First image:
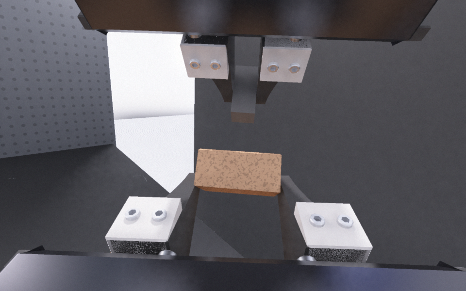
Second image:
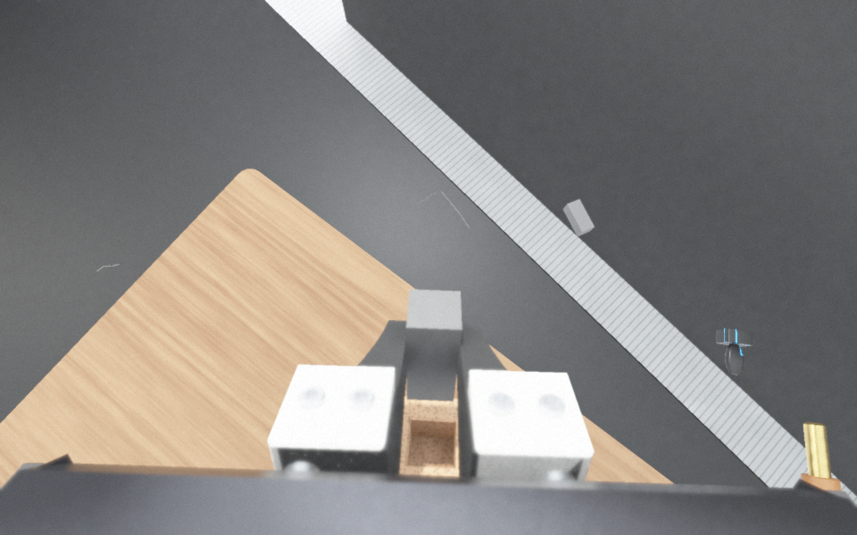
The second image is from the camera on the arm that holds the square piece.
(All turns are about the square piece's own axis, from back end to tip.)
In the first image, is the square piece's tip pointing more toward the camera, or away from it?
toward
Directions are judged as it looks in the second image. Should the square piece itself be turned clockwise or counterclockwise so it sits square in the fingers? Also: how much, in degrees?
0°
